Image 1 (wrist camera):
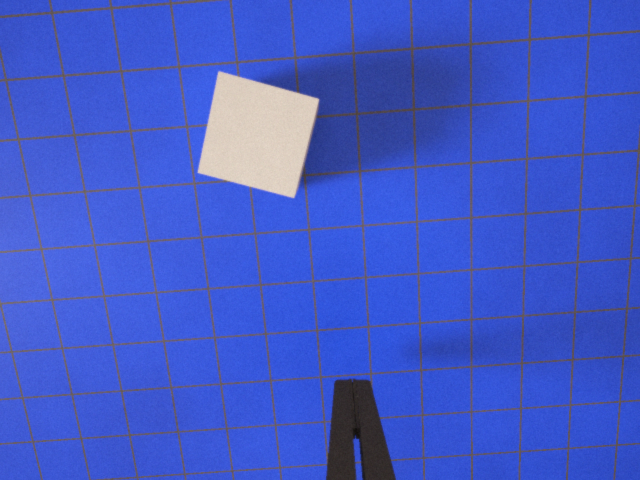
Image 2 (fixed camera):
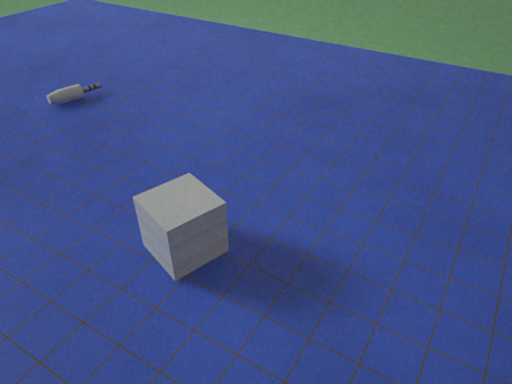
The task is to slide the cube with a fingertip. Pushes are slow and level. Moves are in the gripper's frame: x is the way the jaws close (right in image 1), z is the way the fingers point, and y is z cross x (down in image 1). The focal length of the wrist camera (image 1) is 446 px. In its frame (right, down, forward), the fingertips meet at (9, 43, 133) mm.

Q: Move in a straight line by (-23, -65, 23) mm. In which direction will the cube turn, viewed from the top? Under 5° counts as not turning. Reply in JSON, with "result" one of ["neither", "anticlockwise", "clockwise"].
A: {"result": "anticlockwise"}
